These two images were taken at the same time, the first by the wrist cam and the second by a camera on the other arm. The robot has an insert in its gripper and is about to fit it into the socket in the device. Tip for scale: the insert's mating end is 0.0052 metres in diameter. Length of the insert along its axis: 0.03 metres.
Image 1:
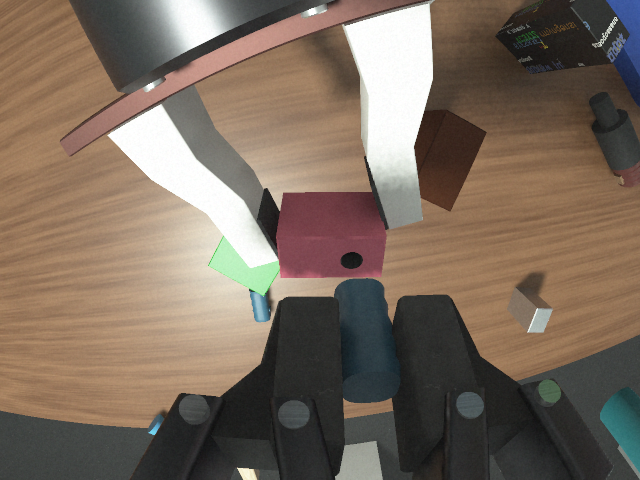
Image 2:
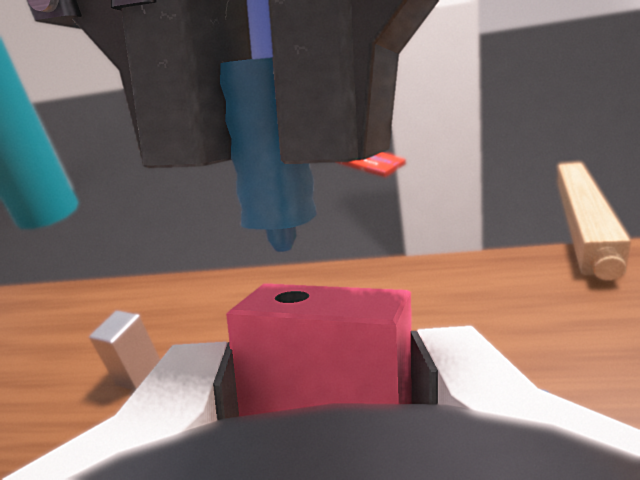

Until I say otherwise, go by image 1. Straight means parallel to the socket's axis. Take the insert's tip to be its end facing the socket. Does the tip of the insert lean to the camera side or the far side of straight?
It leans to the far side, by 4°.
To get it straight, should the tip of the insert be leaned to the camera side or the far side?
Lean it 4° to the camera side.
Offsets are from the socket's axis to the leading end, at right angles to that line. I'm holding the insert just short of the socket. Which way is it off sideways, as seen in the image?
Right.
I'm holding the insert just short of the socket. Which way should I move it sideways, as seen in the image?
Left.
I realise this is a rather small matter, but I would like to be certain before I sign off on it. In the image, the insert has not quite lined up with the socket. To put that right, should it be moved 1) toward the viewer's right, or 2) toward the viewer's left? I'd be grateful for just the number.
2
